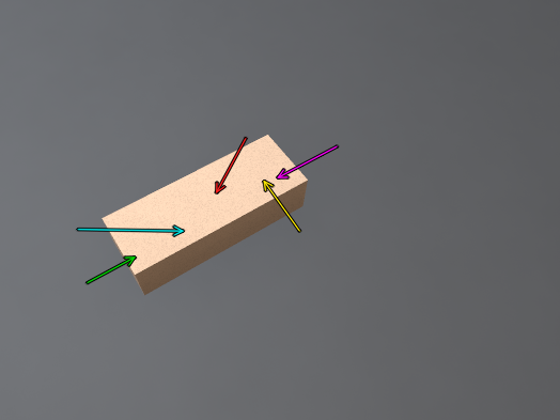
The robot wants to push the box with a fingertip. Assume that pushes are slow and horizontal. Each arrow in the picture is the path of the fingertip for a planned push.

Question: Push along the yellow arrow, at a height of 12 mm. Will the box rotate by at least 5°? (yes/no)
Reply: yes

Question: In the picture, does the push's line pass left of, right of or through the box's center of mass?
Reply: Right of it

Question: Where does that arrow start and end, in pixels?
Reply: From [299, 230] to [264, 181]
